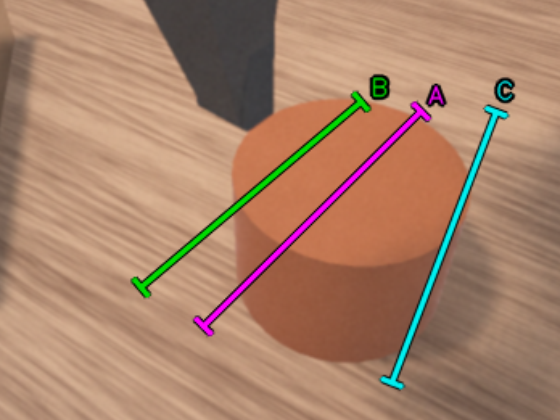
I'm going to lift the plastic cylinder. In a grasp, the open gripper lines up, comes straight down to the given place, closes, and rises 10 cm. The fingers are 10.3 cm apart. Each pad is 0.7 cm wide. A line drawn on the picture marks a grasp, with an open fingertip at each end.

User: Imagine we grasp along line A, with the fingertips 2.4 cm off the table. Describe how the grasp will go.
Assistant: It's held firmly, and lifts cleanly.
